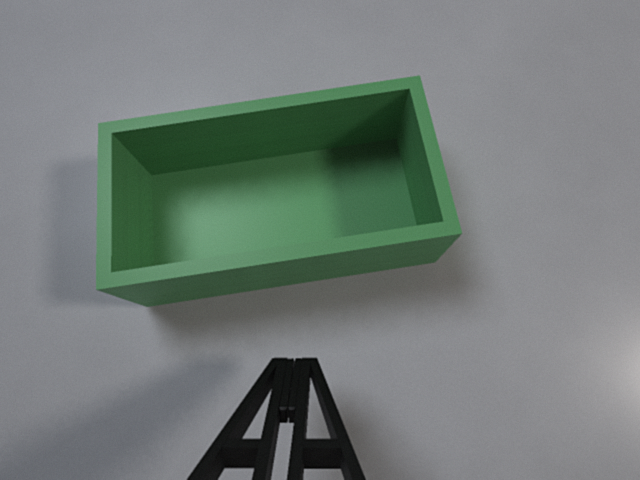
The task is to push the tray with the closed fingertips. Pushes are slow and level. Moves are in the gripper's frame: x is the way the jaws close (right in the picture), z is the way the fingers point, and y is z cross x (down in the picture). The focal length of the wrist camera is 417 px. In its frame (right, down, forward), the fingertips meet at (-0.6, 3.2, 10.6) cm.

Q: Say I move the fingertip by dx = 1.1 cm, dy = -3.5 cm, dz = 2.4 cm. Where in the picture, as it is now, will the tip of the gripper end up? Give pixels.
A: (336, 209)

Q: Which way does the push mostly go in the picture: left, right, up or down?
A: up

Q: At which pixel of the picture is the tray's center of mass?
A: (278, 201)

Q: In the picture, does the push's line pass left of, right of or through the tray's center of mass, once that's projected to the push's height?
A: Right of it

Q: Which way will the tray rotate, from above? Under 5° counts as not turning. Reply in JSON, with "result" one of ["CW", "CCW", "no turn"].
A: {"result": "CCW"}
